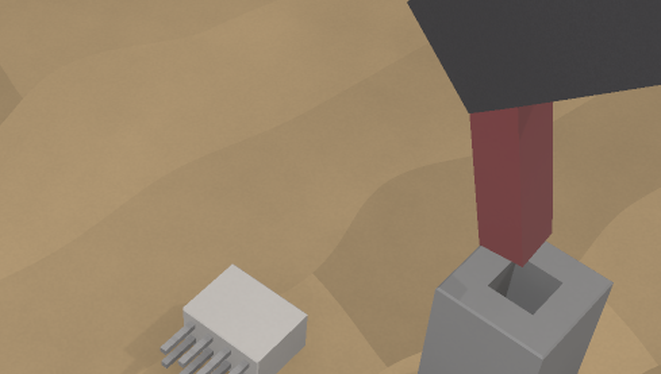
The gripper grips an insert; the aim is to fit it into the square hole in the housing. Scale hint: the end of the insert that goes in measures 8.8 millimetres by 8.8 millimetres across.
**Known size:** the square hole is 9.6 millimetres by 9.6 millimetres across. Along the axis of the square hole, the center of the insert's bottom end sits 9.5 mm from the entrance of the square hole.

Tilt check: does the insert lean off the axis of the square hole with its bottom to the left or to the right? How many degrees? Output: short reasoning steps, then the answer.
Bottom at (515, 239)
20 mm back along its center line: (513, 161)
If it were straight, that would be at (538, 157)
The difference has a component of 23.6 px to the left
At about 6.45 px/mm, that's 23.6 / 6.45 = 3.7 mm
Its top leans asin(3.7 / 20) = 11° that way, so its bottom points to the right
Final answer: right, 11°

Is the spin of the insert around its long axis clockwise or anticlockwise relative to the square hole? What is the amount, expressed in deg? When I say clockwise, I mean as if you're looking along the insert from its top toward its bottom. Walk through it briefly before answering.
Across its bottom, its midline runs from (494, 228) to (537, 251)
Matched to the square hole, that would run from (494, 228) to (537, 251)
So it's rolled about 0°
Final answer: 0°

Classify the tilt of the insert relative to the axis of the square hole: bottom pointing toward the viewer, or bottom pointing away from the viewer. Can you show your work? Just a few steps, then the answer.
Bottom at (515, 239)
20 mm back along its center line: (513, 161)
If it were straight, that would be at (538, 157)
The difference has a component of 8.4 px toward the viewer
At about 4.49 px/mm, that's 8.4 / 4.49 = 1.9 mm
Its top leans asin(1.9 / 20) = 5° that way, so its bottom points away from the viewer
Final answer: away

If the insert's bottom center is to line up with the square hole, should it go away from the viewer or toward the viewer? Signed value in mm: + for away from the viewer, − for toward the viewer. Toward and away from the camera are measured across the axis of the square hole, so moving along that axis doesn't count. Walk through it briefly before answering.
Bottom at (515, 239), square hole at (525, 284)
Gap along the axis ≈ 9.5 mm
Pushed straight in, it lands at (506, 274)
Its miss has a component of 4.3 px away from the viewer
Scale that way ≈ 4.34 px/mm
Offset = 4.3 / 4.34 = 1.0 mm
Final answer: -1.0

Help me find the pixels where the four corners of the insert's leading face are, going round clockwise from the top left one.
(509, 212), (552, 233), (522, 268), (479, 245)

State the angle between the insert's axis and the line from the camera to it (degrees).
38°

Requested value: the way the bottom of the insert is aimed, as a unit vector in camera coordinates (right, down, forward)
[0.19, 0.58, 0.79]

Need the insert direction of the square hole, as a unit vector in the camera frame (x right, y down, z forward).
[-0.02, 0.62, 0.79]

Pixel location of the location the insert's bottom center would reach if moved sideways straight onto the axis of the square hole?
(535, 249)
